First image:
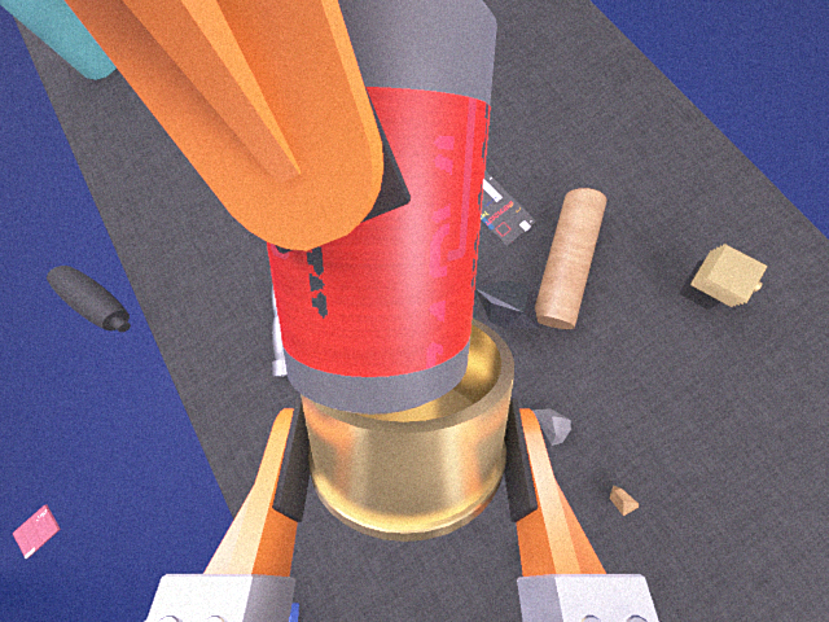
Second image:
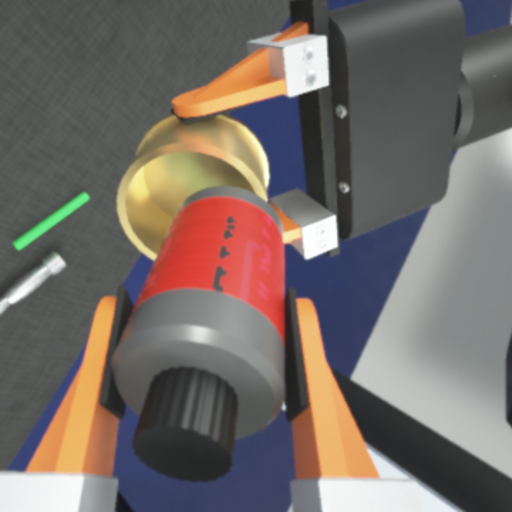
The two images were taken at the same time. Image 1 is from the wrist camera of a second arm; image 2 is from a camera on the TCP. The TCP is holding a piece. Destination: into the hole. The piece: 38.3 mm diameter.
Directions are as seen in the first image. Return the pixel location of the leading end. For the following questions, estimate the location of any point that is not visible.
(379, 362)
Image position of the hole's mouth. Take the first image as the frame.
(406, 352)
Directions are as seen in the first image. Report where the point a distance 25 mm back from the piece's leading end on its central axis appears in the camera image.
(376, 250)
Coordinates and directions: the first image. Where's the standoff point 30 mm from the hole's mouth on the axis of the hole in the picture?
(404, 238)
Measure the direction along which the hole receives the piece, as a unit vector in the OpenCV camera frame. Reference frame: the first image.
[0.00, 0.89, 0.46]
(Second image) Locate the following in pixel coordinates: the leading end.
(227, 231)
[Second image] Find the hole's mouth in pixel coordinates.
(191, 213)
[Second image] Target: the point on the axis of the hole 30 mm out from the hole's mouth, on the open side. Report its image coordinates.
(179, 268)
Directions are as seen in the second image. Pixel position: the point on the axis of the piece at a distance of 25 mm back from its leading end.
(217, 280)
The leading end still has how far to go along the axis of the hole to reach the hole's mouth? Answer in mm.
6 mm
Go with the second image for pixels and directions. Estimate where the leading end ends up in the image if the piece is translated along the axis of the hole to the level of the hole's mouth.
(228, 222)
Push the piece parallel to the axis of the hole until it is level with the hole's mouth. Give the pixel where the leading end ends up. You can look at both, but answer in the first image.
(380, 383)
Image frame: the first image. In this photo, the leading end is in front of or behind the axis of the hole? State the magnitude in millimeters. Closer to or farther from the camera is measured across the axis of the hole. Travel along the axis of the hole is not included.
in front, 12 mm
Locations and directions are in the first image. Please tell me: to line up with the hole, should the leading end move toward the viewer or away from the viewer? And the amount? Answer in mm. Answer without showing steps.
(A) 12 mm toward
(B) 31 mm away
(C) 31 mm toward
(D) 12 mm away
D
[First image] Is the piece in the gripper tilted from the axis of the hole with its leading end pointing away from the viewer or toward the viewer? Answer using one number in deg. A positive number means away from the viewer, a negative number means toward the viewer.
-4
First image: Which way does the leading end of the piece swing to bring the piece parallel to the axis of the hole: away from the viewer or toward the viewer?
away
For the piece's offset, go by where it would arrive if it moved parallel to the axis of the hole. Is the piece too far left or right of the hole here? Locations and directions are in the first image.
left
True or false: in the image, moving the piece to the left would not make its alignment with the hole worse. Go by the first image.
False
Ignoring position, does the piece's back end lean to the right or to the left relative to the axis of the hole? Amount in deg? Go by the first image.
right, 1°
